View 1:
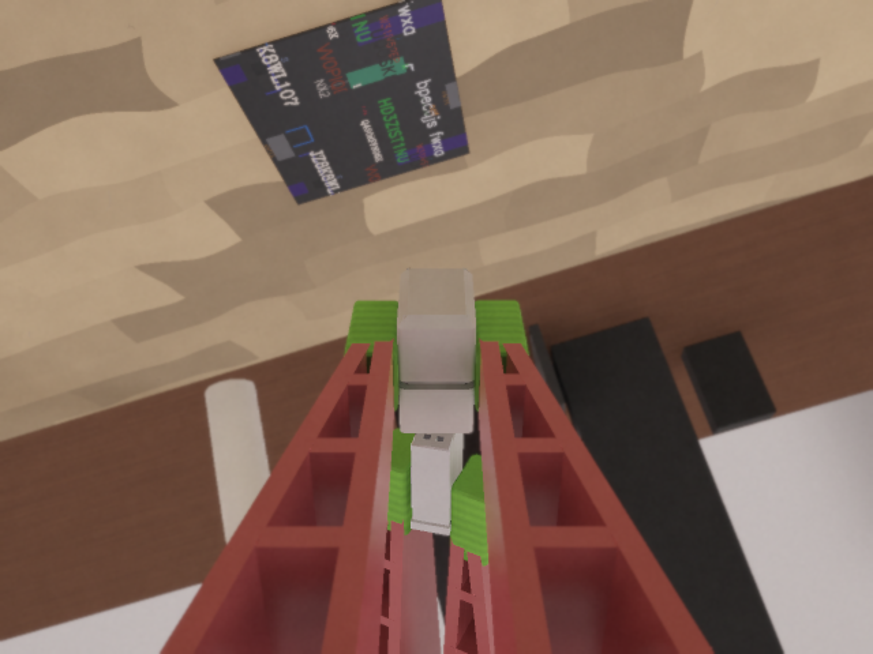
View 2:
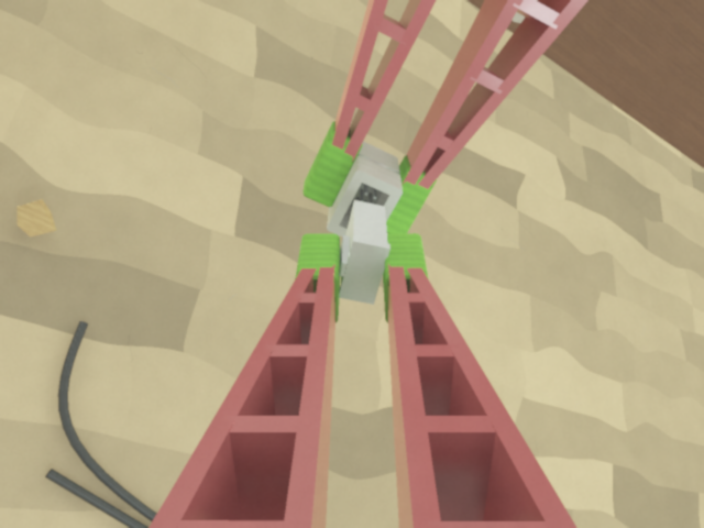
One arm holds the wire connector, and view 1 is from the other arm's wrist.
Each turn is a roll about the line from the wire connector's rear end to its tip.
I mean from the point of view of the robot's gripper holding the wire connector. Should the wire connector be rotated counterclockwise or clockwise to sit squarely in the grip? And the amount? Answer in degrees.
Counterclockwise, 13.3 deg
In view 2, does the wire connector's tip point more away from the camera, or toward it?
Away
